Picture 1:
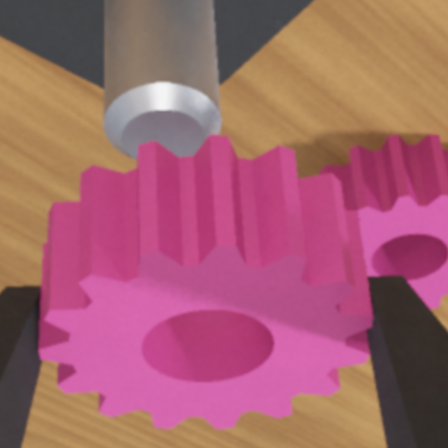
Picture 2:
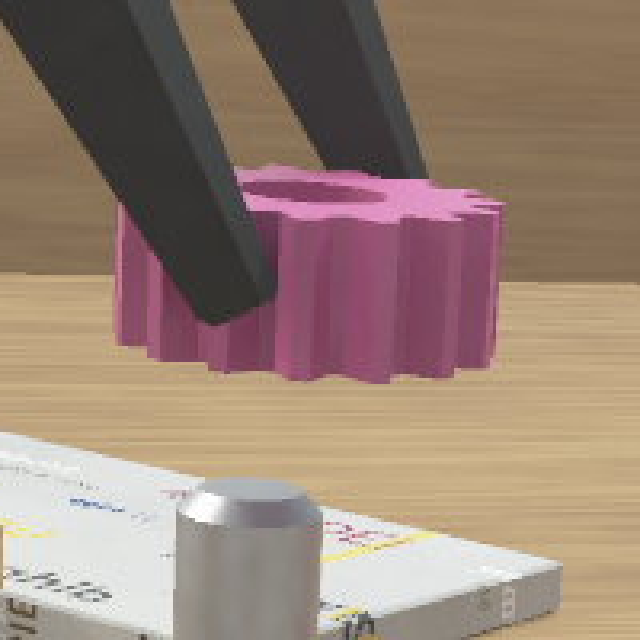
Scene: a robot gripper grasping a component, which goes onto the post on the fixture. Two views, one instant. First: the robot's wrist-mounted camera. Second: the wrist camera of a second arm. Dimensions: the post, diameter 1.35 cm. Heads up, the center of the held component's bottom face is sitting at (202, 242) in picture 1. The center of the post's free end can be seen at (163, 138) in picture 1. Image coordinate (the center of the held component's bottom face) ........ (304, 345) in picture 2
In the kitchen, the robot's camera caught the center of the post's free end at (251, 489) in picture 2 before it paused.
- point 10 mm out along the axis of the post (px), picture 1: (165, 206)
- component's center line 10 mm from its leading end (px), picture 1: (206, 317)
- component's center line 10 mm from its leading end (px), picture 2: (309, 234)
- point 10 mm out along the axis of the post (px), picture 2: (255, 380)
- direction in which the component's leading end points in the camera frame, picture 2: [-0.08, 0.94, 0.34]
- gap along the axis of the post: 13.0 mm
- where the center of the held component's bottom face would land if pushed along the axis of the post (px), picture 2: (298, 486)
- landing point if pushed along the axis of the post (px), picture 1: (197, 154)
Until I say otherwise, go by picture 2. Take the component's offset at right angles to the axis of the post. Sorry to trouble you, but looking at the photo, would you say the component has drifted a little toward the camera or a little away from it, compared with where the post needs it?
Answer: away
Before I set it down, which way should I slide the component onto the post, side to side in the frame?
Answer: Left
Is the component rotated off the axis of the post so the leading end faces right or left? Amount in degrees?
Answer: 0°
